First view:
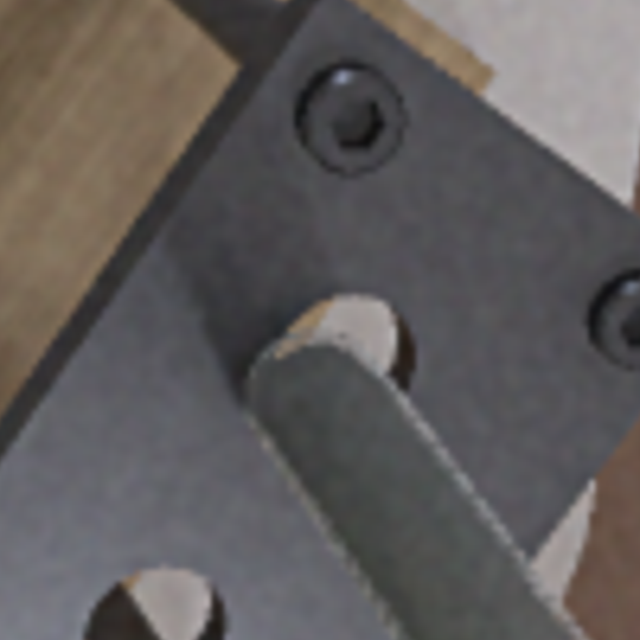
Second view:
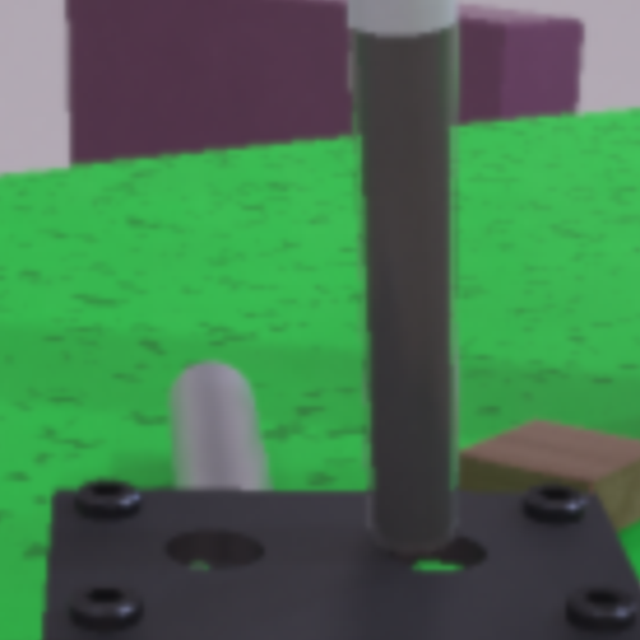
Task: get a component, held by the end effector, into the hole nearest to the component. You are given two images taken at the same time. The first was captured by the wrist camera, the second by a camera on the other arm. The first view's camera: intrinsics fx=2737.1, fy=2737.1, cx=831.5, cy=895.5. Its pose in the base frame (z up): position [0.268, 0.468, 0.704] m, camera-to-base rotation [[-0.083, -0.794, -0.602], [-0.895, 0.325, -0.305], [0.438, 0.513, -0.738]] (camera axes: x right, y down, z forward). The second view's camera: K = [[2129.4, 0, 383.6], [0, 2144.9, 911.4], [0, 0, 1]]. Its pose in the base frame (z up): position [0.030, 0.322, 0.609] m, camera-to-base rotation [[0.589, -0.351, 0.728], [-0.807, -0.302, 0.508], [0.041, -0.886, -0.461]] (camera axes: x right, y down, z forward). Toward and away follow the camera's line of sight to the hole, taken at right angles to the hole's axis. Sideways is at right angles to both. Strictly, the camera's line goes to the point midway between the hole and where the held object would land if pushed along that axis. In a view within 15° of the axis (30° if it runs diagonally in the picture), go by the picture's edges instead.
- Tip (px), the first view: (306, 384)
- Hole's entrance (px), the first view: (345, 366)
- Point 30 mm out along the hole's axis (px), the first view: (544, 587)
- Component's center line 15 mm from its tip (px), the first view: (401, 516)
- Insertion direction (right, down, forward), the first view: [-0.49, -0.54, 0.68]
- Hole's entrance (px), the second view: (437, 550)
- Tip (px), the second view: (413, 534)
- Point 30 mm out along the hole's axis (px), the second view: (458, 229)
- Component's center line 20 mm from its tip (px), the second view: (409, 334)
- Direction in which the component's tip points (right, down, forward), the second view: [0.03, 0.79, 0.61]
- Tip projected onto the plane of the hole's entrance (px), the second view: (413, 542)
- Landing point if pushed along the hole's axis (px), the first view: (301, 379)
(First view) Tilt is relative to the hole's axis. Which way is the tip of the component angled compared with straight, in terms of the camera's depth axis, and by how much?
Toward the camera, 6°
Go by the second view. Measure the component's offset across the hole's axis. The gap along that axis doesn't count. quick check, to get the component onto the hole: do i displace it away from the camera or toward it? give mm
toward the camera, 2 mm
